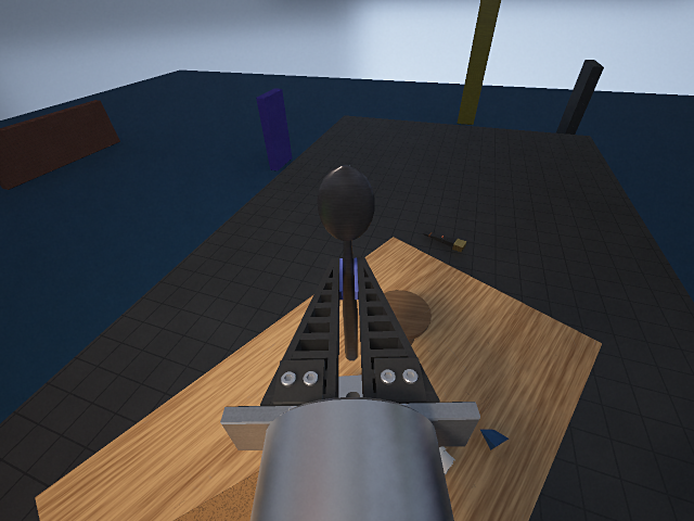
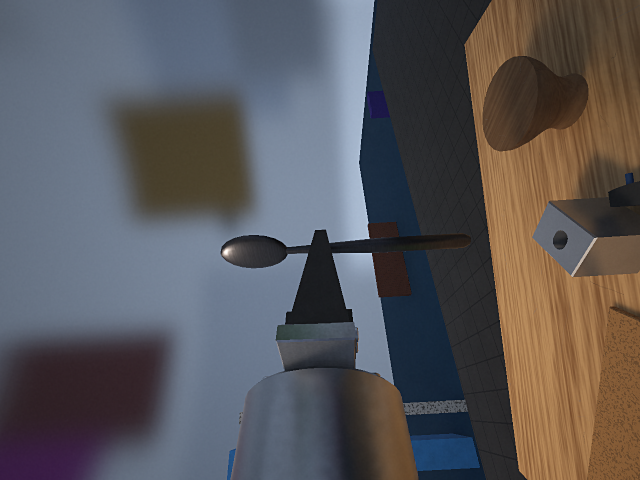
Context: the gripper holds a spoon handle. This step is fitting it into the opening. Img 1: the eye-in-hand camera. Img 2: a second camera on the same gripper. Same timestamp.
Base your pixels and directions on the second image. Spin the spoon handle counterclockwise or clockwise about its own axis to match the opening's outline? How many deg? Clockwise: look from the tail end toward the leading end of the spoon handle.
counterclockwise, 3°
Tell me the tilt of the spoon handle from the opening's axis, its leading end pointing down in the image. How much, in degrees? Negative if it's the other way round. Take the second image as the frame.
0
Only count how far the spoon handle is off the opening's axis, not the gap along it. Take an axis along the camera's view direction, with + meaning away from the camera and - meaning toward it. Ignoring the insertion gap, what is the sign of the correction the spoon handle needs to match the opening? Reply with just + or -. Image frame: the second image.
-
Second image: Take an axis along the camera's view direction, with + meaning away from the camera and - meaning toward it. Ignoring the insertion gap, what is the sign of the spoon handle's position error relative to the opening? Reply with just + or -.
+
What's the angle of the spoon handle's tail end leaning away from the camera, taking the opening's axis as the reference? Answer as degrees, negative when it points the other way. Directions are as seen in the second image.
1
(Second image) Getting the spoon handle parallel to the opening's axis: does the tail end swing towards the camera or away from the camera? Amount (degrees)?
towards, 1°
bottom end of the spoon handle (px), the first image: (351, 358)
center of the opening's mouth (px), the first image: (353, 397)
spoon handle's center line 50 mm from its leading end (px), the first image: (350, 315)
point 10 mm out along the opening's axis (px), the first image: (352, 391)
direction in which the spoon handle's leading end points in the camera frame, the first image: [0.03, 0.77, 0.64]
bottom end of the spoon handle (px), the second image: (469, 240)
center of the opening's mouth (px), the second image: (560, 240)
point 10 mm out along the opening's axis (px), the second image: (543, 241)
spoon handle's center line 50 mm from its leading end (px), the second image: (386, 244)
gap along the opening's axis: 52.0 mm
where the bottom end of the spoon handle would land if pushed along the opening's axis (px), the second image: (554, 234)
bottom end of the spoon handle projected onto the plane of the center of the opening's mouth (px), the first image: (352, 391)
